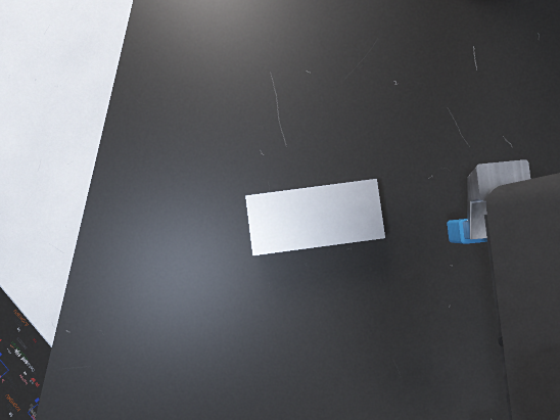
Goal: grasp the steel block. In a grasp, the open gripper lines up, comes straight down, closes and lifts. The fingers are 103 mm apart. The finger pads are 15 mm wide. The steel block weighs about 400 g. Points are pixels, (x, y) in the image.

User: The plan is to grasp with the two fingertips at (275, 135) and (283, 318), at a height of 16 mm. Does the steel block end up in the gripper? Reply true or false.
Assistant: true
